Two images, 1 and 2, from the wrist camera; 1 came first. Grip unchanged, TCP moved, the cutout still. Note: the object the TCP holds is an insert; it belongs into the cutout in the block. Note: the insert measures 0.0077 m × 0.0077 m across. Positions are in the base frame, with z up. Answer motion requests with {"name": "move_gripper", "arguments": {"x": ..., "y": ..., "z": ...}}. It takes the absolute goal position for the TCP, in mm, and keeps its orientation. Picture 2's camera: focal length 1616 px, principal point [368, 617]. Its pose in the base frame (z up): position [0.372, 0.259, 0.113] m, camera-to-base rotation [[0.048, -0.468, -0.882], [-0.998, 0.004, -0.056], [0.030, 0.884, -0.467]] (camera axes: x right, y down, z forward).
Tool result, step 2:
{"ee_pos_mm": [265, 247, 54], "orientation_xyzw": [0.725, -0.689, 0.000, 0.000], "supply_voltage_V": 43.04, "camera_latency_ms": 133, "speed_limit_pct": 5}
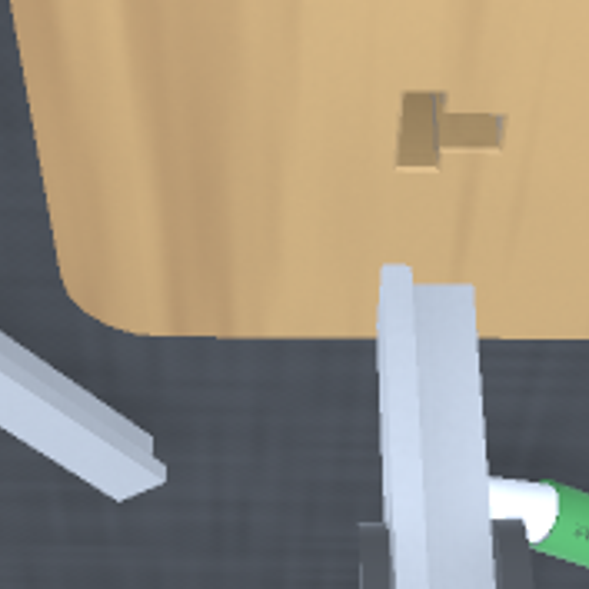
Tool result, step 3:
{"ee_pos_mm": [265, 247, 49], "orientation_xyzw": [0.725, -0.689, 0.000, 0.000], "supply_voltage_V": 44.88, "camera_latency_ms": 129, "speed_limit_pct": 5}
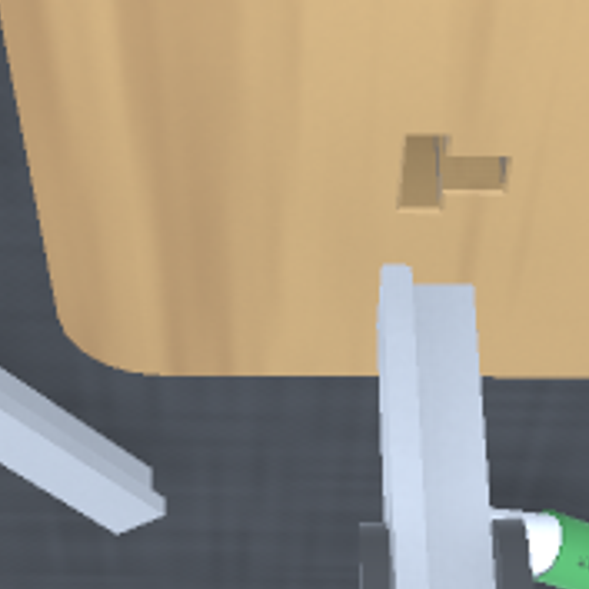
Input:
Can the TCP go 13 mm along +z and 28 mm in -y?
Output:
{"name": "move_gripper", "arguments": {"x": 265, "y": 219, "z": 62}}

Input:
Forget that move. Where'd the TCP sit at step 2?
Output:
[265, 247, 54]

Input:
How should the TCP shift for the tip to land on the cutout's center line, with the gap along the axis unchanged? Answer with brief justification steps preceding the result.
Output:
Now at [265, 247, 49]
Move by [2, -3, 0]
x: 265 + 2 = 267
y: 247 - 3 = 244
z: 49 + 0 = 49
Final answer: {"name": "move_gripper", "arguments": {"x": 267, "y": 244, "z": 49}}
